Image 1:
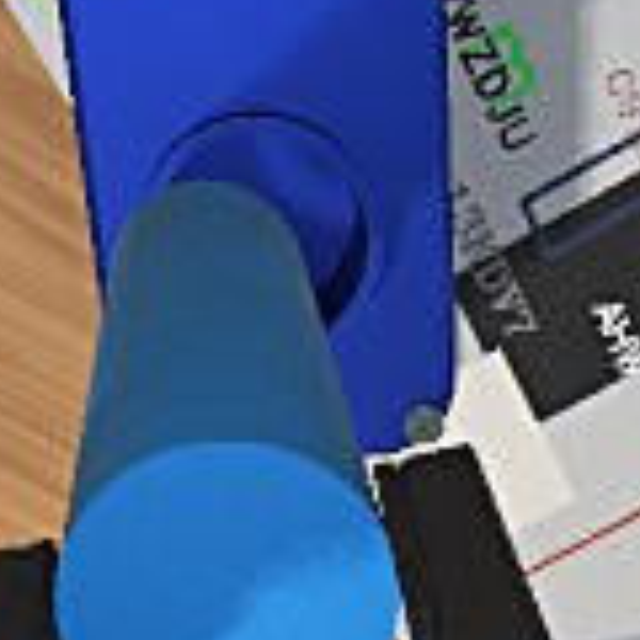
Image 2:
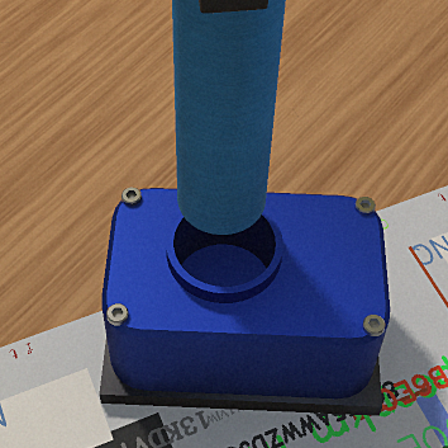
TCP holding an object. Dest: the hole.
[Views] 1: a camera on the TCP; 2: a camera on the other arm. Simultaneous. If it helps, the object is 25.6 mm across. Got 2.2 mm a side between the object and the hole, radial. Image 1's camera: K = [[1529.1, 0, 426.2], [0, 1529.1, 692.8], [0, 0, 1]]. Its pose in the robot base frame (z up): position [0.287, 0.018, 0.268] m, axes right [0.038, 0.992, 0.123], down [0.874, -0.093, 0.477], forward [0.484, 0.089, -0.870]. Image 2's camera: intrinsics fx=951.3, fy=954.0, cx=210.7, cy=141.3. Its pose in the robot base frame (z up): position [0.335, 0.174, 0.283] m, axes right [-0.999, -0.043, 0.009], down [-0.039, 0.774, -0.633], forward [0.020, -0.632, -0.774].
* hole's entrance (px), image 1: (261, 245)
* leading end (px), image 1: (208, 279)
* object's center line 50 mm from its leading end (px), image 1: (216, 392)
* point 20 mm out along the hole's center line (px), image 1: (265, 280)
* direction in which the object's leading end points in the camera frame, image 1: [-0.14, -0.47, 0.87]
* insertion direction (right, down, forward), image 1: [-0.12, -0.48, 0.87]
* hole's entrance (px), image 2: (224, 242)
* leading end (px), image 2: (221, 197)
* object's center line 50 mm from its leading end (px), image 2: (225, 81)
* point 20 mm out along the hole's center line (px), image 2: (226, 202)
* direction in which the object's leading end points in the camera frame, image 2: [-0.01, 0.62, 0.79]
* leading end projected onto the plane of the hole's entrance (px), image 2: (220, 220)
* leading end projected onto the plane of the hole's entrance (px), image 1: (208, 259)

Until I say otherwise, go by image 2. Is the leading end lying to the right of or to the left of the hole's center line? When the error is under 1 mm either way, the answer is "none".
left

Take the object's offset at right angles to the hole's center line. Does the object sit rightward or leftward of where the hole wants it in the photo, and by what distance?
Leftward, 1.3 mm

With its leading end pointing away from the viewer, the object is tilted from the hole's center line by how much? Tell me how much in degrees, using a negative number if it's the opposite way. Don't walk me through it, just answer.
+1.0

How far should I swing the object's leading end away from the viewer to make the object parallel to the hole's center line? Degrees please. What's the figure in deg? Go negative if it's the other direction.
-1.0

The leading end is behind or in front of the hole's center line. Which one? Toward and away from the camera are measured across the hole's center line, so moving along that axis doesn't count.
behind
